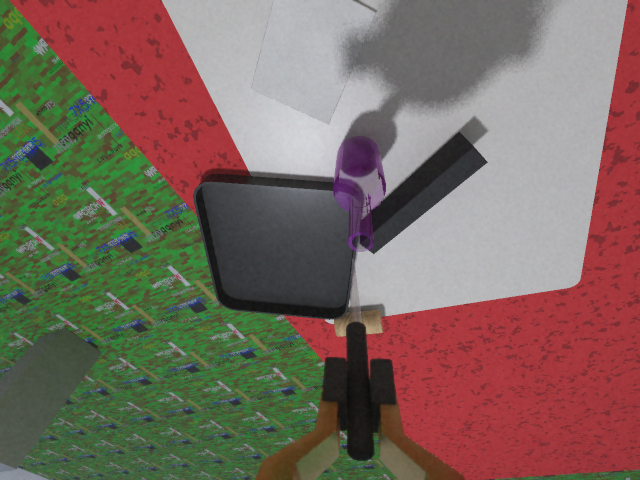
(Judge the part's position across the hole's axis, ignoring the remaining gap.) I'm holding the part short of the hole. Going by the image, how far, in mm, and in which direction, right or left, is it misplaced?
4.3 mm, left

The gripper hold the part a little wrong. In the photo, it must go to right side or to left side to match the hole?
Right side

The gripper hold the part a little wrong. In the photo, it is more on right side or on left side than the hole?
Left side

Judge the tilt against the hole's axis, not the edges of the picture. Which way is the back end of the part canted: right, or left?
It's canted right.

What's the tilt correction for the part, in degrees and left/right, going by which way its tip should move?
2° right

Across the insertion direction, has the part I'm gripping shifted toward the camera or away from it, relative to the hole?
It has shifted away from the camera.

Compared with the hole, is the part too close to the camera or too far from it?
Too far
